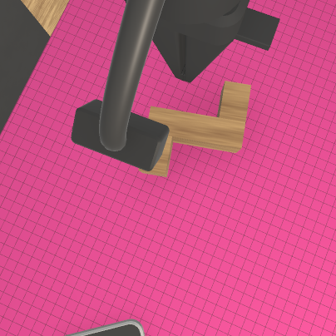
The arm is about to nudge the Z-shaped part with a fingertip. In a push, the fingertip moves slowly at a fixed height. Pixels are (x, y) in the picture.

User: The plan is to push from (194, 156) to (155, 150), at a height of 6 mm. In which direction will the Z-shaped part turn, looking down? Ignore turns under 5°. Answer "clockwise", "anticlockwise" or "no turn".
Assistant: clockwise
